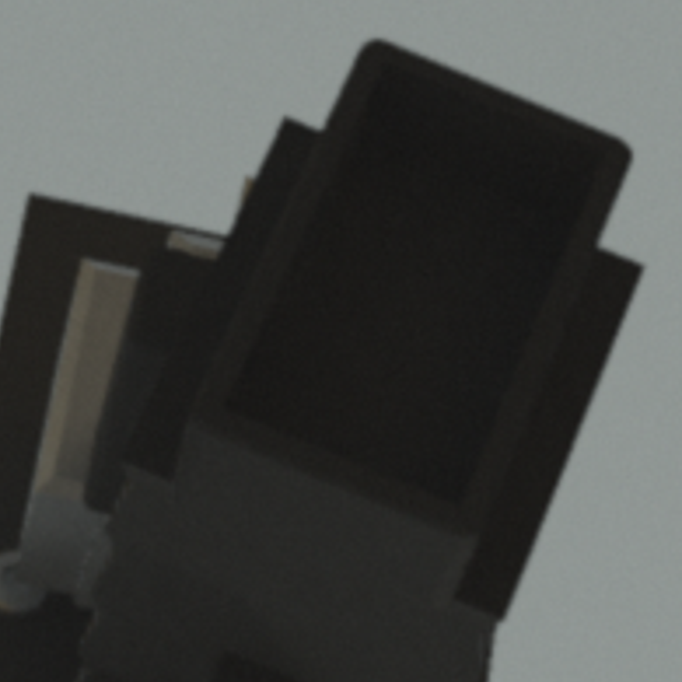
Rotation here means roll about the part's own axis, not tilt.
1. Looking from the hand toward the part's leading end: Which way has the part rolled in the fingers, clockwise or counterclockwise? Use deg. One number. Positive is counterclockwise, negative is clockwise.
13
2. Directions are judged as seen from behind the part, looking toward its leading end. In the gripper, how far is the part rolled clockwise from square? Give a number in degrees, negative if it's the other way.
-13
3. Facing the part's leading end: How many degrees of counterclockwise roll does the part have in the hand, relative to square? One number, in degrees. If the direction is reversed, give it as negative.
-13
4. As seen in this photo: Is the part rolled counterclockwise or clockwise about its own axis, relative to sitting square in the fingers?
clockwise
